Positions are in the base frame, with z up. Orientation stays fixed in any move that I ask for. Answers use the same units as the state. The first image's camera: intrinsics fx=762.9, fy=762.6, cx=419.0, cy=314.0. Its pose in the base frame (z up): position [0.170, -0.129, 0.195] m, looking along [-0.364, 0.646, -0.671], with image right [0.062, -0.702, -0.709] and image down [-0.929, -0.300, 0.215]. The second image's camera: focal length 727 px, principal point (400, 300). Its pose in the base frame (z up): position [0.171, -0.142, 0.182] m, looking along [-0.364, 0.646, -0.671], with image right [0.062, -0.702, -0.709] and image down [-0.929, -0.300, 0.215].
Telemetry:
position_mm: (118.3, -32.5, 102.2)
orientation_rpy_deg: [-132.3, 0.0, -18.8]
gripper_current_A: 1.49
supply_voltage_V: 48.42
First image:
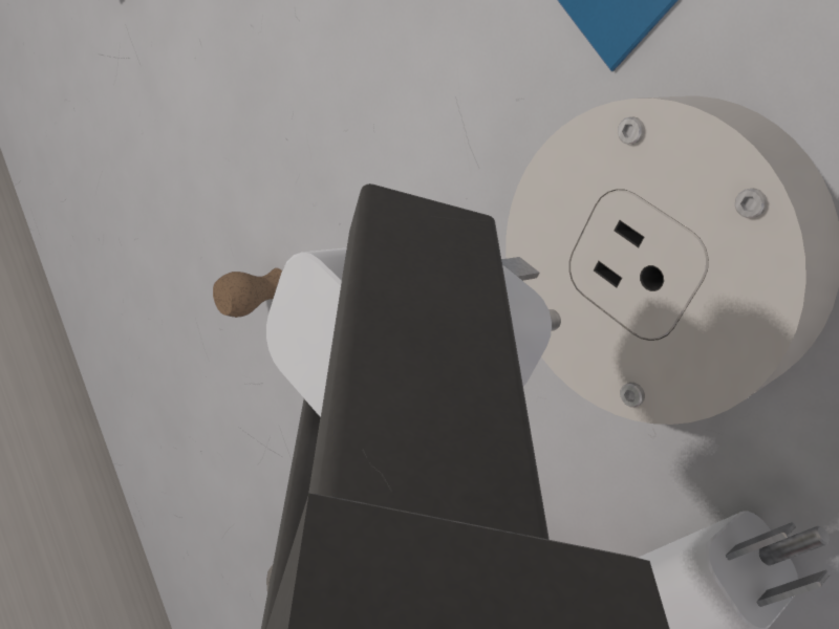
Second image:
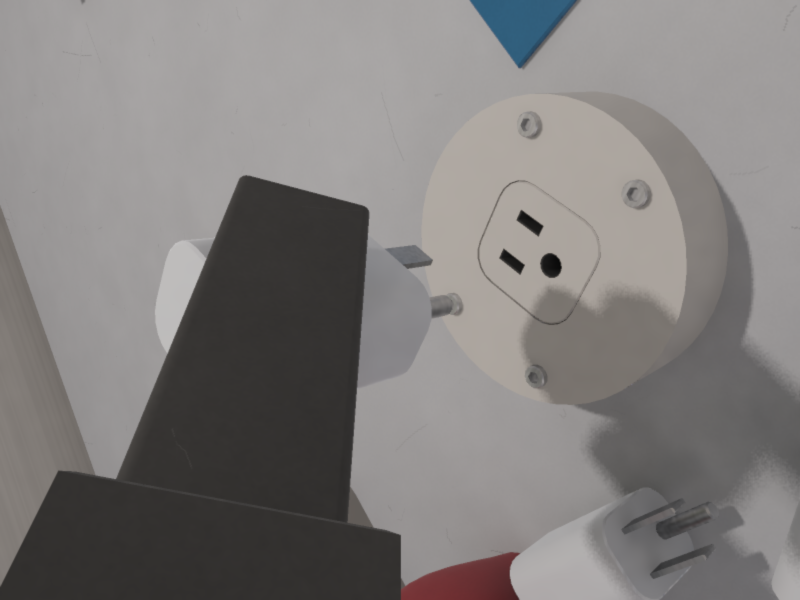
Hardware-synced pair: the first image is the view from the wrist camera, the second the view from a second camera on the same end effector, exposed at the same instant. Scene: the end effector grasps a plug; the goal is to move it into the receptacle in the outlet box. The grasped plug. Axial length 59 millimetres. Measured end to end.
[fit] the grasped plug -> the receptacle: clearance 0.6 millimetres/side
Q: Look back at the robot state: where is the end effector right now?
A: (118.3, -32.5, 102.2)

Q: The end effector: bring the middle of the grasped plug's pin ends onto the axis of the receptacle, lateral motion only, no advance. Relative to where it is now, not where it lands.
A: (1.8, -0.7, 0.0)

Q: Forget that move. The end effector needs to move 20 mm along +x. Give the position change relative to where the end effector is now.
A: (20.0, 0.0, 0.0)
